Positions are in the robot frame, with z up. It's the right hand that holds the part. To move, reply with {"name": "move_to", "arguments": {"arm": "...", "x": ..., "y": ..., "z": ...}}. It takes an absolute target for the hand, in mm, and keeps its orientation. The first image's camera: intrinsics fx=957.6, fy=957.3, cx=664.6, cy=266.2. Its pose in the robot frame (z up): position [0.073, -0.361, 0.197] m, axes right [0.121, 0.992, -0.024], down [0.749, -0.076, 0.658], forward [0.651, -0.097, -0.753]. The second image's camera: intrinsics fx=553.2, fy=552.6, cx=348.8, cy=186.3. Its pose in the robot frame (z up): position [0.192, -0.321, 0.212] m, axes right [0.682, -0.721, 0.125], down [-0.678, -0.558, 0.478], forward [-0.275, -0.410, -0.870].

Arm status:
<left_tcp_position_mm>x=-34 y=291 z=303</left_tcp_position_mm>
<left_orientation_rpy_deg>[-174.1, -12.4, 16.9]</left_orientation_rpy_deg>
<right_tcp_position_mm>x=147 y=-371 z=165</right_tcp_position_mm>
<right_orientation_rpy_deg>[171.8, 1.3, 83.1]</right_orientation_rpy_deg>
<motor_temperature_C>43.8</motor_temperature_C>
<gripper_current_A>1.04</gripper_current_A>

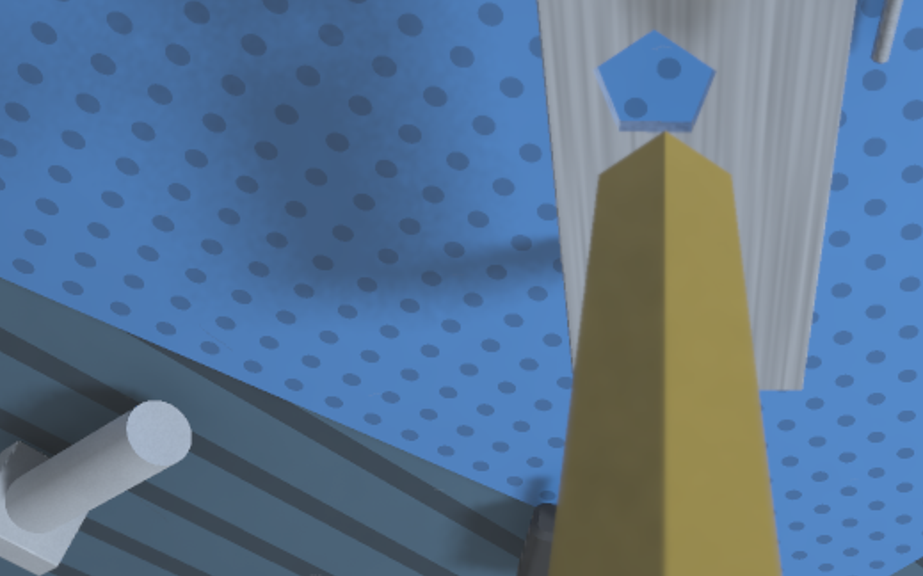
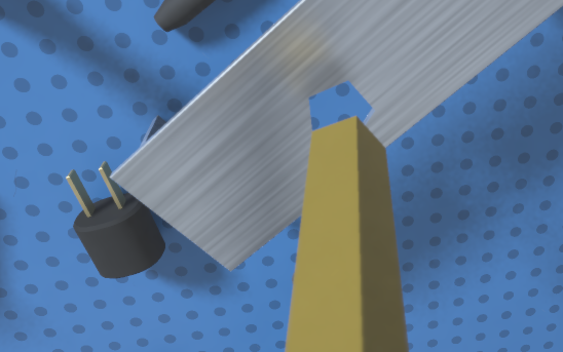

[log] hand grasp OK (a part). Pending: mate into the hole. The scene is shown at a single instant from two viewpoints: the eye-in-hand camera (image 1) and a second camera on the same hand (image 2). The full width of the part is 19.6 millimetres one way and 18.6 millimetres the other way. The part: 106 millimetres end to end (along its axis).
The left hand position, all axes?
x=-34 y=291 z=303
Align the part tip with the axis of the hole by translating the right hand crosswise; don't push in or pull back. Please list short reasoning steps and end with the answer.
Now at x=147 y=-371 z=165
Move by x=0 y=-2 z=0
x: 147 + 0 = 147
y: -371 - 2 = -373
z: 165 + 0 = 165
Final answer: {"name": "move_to", "arguments": {"arm": "right", "x": 147, "y": -373, "z": 165}}
